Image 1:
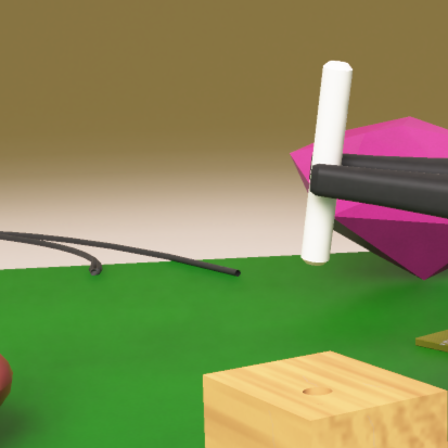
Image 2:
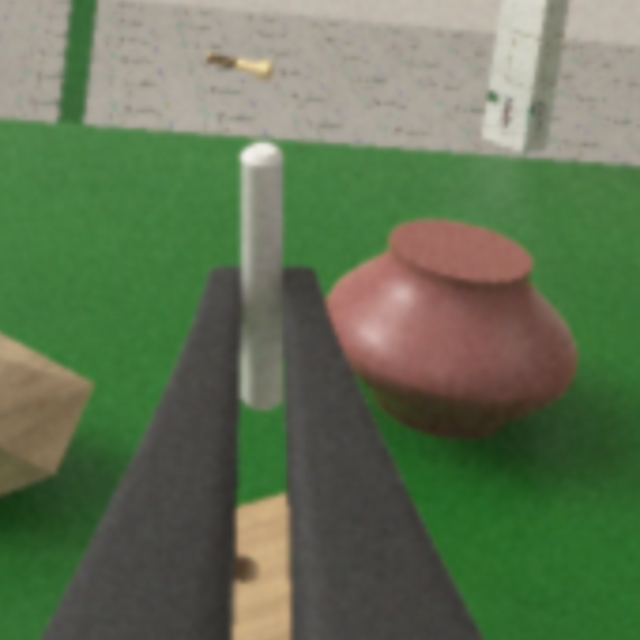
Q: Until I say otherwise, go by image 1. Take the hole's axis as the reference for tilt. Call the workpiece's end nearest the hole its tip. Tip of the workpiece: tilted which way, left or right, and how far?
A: 8° to the left

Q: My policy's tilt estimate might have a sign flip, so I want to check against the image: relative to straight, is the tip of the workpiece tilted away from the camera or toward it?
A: The tip is tilted away from the camera.

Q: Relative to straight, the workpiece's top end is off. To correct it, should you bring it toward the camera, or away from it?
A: away
